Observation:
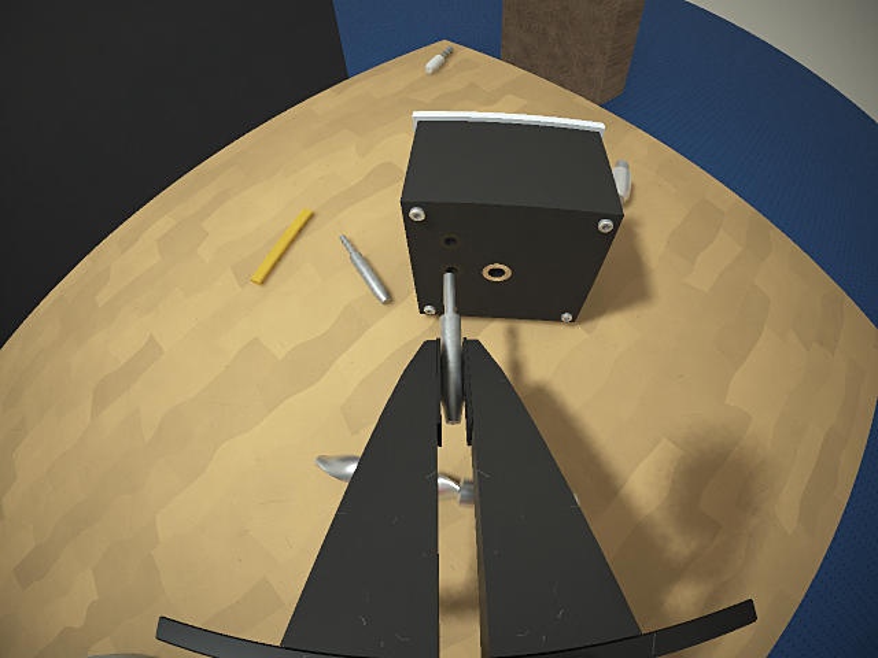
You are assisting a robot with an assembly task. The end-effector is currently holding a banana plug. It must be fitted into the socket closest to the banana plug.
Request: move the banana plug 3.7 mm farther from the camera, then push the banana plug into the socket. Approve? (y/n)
No. That move goes the wrong way. Tilt the banana plug's tail end 5.6° left, pivoting on its tip. Move the banana plug 3.7 mm closer to the camera. Then slide it straight in.
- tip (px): (448, 274)
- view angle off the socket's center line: 50.3°
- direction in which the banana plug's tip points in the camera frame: [-0.01, -0.88, 0.47]
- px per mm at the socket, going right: 2.7
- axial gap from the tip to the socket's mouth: 12.5 mm
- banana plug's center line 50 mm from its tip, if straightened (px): (436, 409)
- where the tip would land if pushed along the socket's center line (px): (451, 248)
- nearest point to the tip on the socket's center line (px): (448, 268)
